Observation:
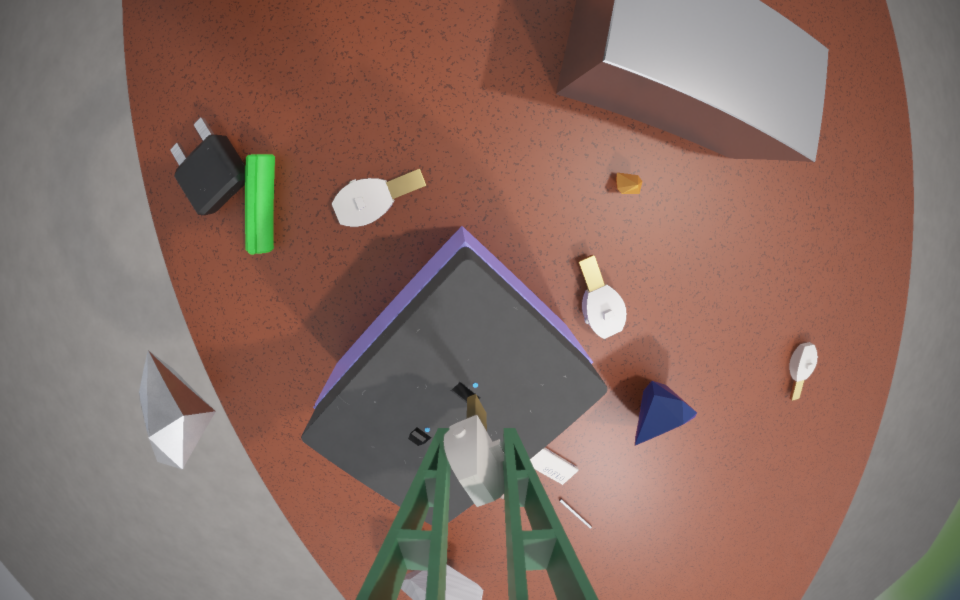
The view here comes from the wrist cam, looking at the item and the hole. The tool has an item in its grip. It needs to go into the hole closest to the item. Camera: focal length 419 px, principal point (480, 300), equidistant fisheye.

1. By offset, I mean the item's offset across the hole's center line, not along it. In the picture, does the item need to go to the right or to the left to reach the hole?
It needs to go to the left.

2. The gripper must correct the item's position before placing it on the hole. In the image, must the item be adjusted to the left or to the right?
To the left

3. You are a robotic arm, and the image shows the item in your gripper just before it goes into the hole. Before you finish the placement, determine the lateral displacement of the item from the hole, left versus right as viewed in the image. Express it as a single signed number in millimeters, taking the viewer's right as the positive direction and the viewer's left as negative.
+4.0 mm

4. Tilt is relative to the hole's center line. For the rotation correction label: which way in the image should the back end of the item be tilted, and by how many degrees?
Right, 3°

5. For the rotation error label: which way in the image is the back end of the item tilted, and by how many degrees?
Left, 3°

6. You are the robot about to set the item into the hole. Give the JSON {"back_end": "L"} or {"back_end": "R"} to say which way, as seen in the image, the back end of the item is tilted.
{"back_end": "L"}

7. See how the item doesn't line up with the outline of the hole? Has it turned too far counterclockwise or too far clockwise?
clockwise

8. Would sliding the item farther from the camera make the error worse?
Yes

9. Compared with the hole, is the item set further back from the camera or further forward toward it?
Further back

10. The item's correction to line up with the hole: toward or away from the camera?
Toward

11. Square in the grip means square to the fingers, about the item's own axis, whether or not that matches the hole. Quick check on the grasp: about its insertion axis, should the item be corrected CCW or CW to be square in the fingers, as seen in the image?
CW
